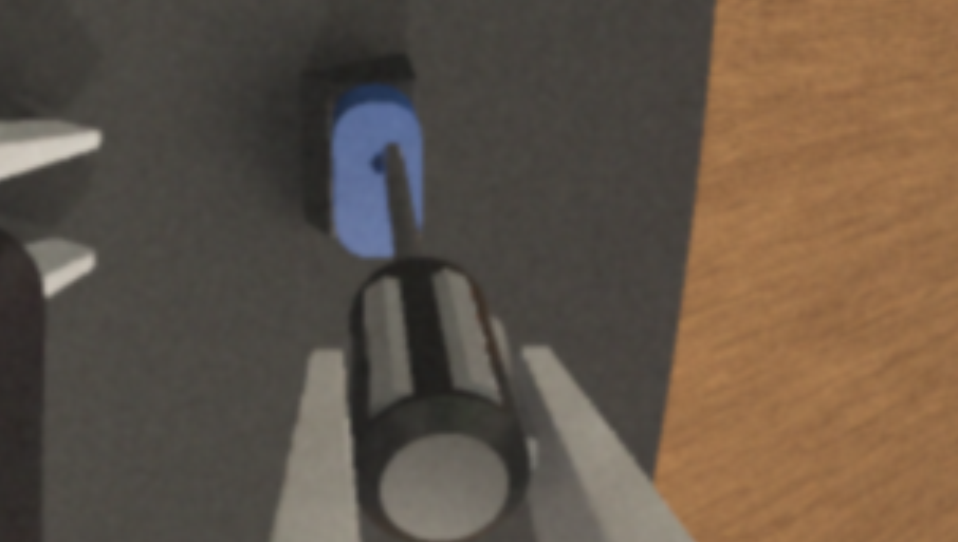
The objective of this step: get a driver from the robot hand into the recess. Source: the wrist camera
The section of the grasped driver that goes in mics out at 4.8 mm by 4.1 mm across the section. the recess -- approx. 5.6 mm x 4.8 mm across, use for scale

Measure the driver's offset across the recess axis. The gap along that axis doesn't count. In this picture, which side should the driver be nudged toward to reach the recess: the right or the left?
It should be nudged toward the left.
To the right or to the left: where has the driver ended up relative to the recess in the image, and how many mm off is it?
To the right, 2.7 mm
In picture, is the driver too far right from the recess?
Yes
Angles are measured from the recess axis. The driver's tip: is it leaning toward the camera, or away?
away
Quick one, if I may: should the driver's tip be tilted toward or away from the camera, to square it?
Toward
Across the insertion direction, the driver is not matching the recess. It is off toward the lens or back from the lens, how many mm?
Toward the lens, 11.8 mm.
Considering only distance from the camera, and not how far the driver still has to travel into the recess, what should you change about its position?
Move it farther from the camera
